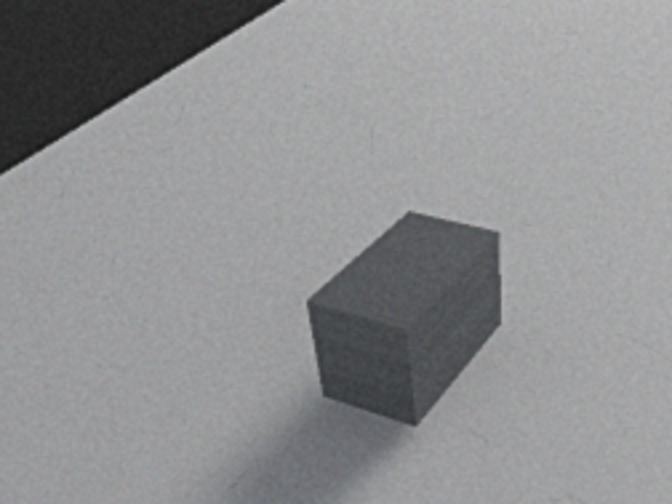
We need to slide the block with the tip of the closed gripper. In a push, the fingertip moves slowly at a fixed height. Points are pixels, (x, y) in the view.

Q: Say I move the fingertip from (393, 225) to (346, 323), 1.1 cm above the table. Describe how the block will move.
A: It slides, and turns counterclockwise by about 10° (seen from above).
